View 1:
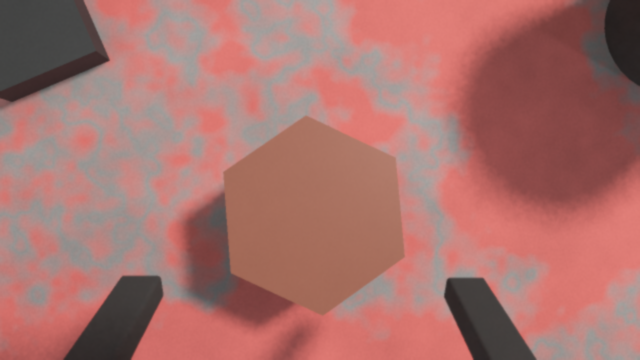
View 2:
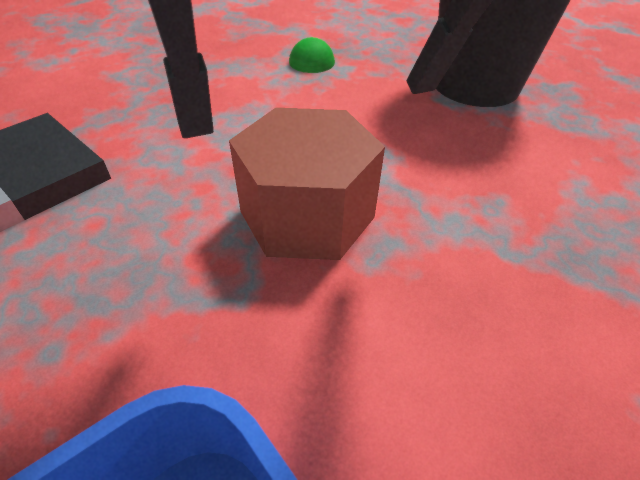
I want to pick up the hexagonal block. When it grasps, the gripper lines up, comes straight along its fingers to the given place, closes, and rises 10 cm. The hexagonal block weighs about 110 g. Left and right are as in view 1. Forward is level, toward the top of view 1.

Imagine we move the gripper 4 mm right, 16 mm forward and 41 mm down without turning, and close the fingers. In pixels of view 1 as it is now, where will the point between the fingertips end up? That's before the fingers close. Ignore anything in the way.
(315, 218)

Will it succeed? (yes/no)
yes

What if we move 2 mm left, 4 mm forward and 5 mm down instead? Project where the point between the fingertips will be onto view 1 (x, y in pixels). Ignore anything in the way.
(296, 267)

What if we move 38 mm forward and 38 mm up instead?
(305, 111)

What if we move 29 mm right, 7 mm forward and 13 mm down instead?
(402, 253)

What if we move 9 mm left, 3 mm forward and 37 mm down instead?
(280, 254)

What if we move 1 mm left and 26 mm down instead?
(301, 269)

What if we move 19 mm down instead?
(305, 272)
